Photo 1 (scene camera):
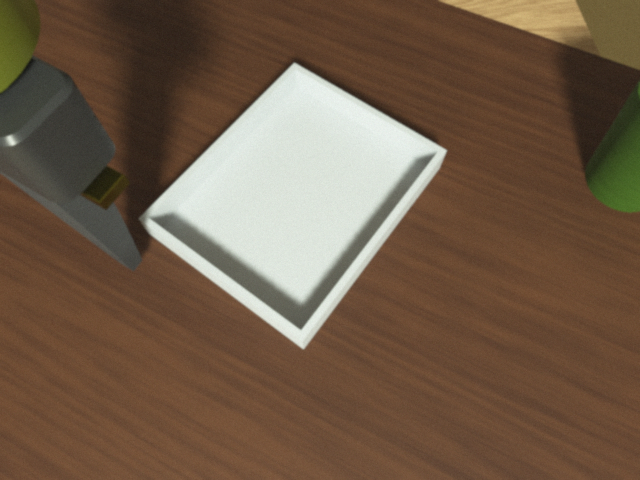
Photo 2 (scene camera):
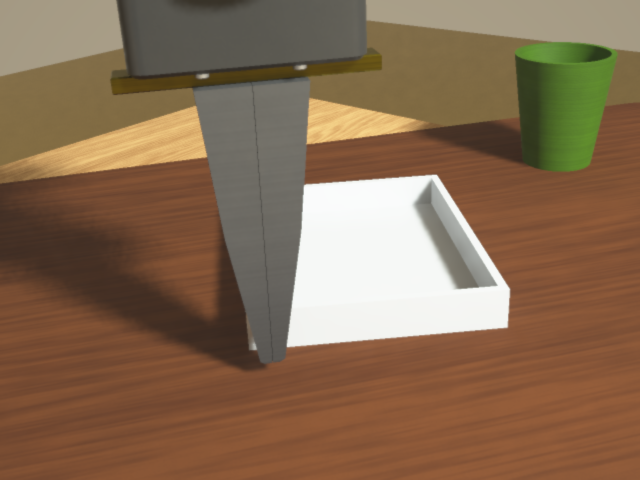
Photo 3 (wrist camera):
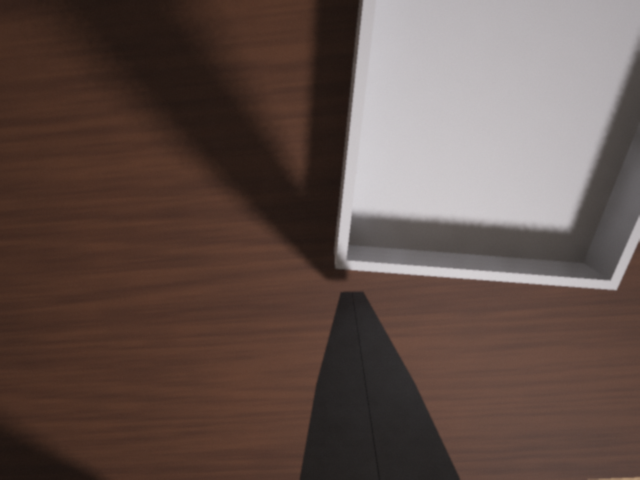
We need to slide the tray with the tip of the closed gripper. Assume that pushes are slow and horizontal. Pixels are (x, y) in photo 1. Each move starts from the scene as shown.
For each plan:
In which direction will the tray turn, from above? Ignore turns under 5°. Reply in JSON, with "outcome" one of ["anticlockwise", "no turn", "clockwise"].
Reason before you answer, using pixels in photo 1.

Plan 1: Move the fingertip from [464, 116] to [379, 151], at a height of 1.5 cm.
Center of mass: [298, 195]
Looking along the push, its line passes 0.2 cm right of the center of mass.
That leaves almost no lever to turn it.
Answer: {"outcome": "no turn"}

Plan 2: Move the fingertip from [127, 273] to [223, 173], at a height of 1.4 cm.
Center of mass: [298, 195]
Looking along the push, its line passes 4.3 cm left of the center of mass.
Pushing on the left turns it clockwise.
Answer: {"outcome": "clockwise"}

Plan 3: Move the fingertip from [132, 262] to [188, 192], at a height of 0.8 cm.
Center of mass: [298, 195]
Looking along the push, its line passes 5.9 cm left of the center of mass.
Pushing on the left turns it clockwise.
Answer: {"outcome": "clockwise"}
